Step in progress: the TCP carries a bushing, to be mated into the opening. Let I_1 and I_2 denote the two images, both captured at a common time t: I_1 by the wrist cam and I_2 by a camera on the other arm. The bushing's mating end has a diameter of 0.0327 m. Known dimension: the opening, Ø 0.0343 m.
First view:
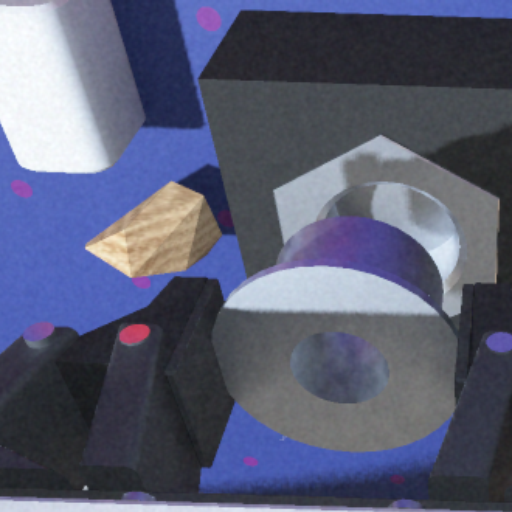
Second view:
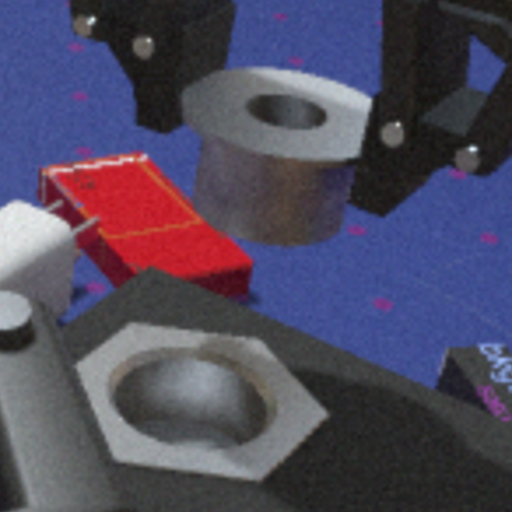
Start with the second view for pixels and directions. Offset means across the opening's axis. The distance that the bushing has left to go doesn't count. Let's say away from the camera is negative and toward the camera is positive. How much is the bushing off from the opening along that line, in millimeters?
-18.3 mm

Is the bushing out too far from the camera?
Yes

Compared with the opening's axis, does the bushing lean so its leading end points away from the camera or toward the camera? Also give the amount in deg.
2° toward

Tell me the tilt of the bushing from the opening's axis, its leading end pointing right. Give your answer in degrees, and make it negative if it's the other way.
-1

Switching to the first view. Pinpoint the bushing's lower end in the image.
(359, 288)

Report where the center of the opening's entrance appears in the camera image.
(390, 248)

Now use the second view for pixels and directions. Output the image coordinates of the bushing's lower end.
(266, 208)

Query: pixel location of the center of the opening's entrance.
(191, 396)

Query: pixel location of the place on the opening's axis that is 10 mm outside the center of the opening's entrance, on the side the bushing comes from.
(197, 359)

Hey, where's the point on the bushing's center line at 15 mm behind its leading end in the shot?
(279, 146)

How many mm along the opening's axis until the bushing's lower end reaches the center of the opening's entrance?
39.7 mm

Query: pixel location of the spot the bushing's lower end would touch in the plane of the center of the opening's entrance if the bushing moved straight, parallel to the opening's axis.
(238, 357)

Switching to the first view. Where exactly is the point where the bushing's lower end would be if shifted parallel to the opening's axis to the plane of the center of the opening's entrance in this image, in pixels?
(385, 177)

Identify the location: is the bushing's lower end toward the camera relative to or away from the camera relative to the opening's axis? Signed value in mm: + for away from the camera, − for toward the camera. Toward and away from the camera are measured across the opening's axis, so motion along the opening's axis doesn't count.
-19.8

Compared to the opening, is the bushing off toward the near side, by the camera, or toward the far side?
Toward the near side, 19.8 mm.
